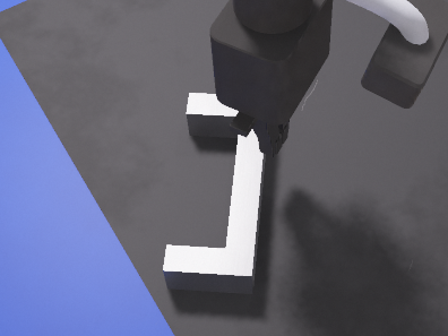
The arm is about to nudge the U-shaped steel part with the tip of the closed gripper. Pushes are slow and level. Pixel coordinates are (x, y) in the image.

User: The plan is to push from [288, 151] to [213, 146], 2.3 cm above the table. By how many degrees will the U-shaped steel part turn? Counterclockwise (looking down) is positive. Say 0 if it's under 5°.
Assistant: 28
